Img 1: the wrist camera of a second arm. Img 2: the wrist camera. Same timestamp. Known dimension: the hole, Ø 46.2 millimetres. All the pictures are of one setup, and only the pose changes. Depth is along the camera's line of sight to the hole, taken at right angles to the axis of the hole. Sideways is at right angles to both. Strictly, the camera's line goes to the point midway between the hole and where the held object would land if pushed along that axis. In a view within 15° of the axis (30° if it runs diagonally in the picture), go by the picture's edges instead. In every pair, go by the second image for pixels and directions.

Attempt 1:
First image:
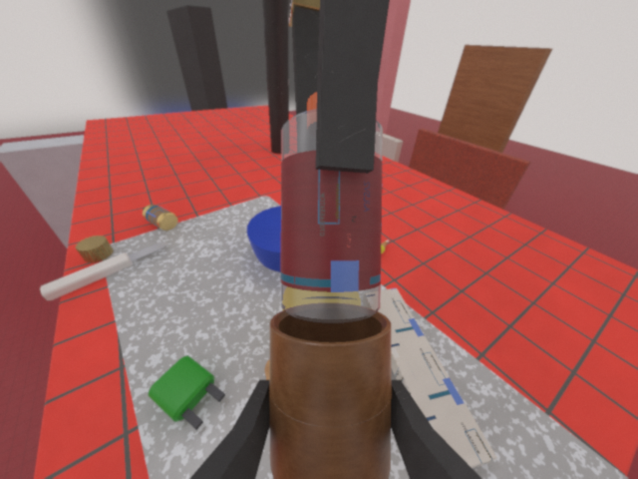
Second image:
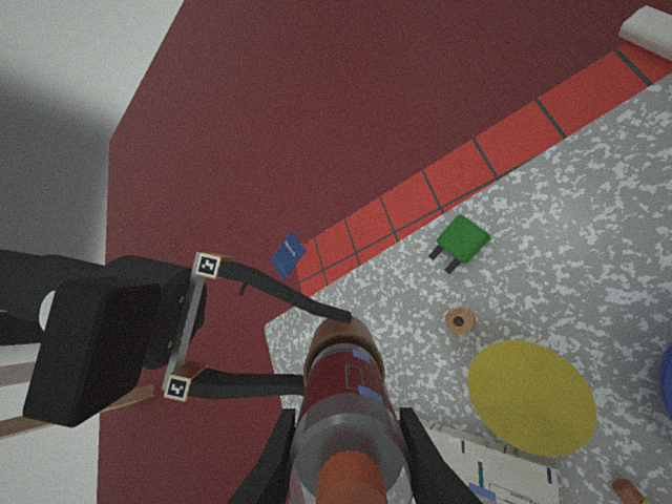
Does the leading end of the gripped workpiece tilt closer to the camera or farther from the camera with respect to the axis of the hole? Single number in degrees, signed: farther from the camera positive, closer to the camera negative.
-1
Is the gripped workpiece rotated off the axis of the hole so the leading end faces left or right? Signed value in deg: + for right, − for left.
0
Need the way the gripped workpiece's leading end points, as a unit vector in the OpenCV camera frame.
[0.00, 0.03, 1.00]

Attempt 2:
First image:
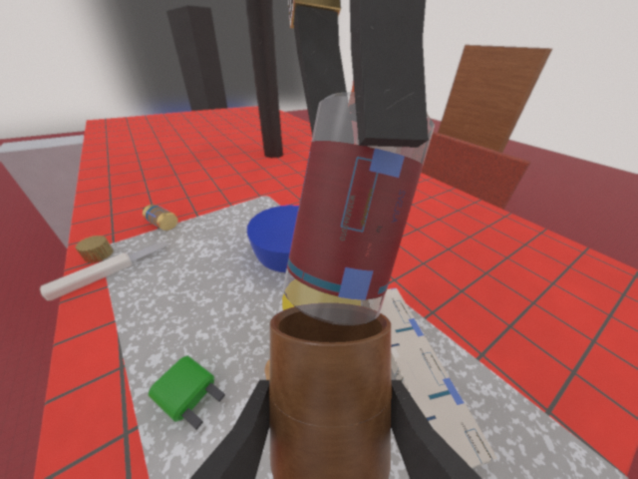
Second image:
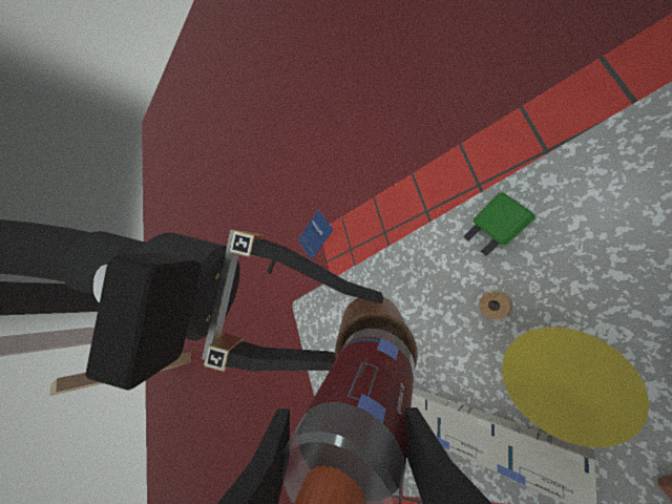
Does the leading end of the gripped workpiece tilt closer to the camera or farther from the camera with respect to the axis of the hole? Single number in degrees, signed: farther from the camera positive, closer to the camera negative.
-7
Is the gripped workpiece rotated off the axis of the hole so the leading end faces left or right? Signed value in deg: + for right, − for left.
+15
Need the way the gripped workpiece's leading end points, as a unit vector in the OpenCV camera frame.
[0.32, -0.19, 0.93]

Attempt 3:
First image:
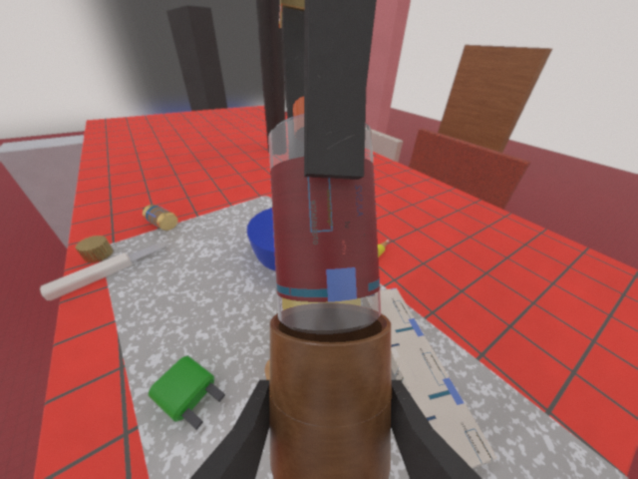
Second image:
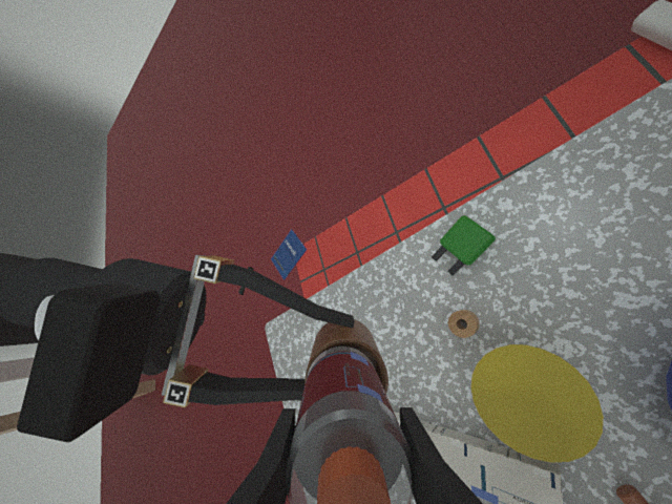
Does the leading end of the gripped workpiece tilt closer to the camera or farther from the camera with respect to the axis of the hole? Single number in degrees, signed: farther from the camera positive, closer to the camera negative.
+3
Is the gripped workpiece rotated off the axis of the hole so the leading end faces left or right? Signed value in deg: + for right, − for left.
-1
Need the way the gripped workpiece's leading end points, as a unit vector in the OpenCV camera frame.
[-0.03, 0.07, 1.00]

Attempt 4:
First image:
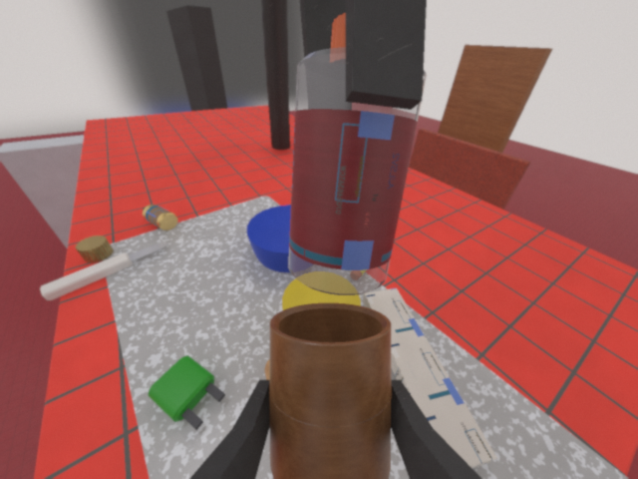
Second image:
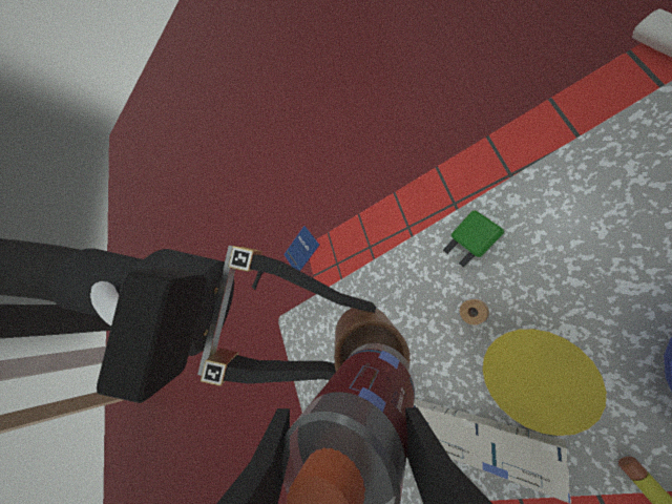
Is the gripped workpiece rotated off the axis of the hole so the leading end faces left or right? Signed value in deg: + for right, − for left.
+19
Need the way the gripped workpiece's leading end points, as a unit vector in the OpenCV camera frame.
[0.34, 0.01, 0.94]

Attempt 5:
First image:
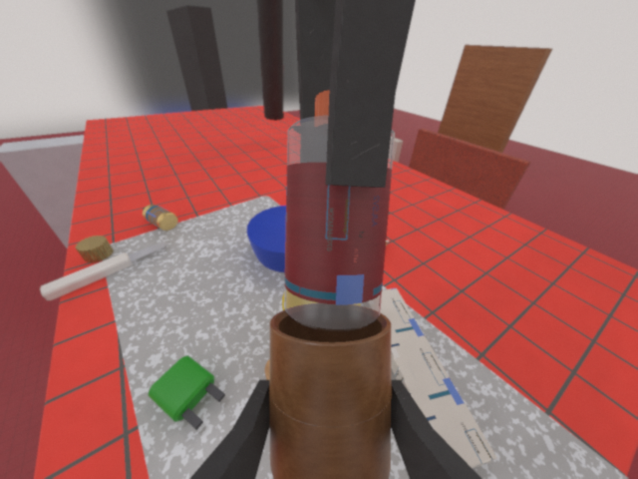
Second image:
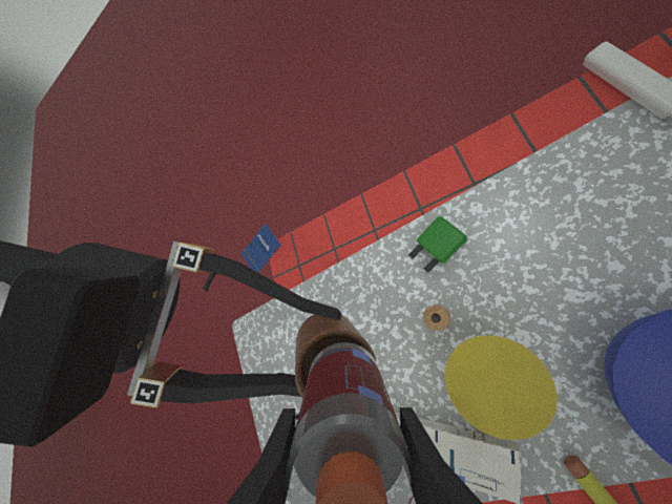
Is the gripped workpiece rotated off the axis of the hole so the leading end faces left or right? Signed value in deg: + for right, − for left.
+8
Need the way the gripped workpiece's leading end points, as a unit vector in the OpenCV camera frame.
[0.00, 0.02, 1.00]

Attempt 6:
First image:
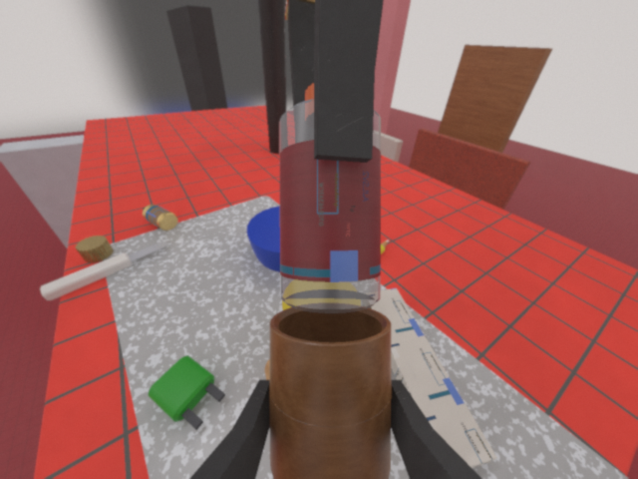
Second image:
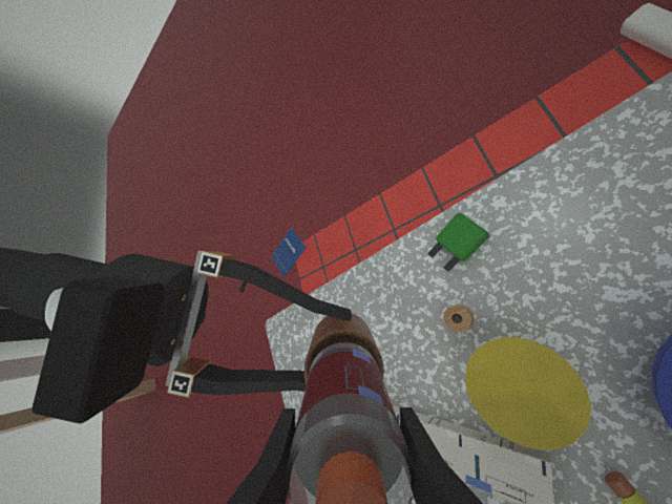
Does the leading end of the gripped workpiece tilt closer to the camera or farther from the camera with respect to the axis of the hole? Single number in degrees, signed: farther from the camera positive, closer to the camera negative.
0
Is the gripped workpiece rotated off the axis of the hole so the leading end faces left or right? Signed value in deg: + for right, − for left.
0
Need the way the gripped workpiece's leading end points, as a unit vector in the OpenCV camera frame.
[0.00, 0.02, 1.00]
